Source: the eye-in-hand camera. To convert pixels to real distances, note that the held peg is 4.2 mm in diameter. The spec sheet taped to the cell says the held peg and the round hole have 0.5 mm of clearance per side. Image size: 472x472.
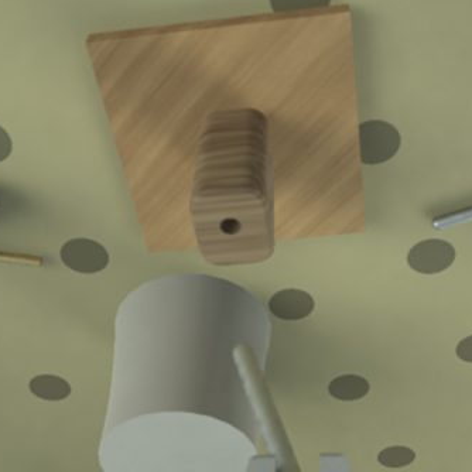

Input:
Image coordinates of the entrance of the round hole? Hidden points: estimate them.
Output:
[230, 226]
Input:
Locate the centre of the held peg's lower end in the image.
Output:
[240, 345]
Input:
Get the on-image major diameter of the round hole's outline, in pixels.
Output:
22 px
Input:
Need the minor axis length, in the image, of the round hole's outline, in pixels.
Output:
16 px
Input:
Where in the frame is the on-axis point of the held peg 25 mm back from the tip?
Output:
[282, 457]
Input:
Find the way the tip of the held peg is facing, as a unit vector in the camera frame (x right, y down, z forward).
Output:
[-0.32, -0.52, 0.79]
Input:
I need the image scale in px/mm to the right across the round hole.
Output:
4.1
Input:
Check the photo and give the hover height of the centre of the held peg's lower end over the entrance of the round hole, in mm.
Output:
38 mm
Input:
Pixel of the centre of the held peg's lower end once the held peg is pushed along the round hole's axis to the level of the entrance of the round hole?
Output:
[246, 218]
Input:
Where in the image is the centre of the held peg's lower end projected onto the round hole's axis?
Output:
[221, 354]
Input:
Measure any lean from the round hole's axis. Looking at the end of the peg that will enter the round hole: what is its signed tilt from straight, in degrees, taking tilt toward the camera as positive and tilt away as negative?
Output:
-2°
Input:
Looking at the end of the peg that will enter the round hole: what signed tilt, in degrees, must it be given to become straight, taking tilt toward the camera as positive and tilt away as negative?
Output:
2°
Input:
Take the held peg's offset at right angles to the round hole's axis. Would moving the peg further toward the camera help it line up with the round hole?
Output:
No
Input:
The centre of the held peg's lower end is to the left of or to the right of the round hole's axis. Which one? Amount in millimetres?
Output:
Right, 4 mm
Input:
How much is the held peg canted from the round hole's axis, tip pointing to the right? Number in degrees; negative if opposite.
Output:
-18
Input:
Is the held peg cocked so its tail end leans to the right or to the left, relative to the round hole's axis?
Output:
Right
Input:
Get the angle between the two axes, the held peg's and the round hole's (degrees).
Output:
18 degrees
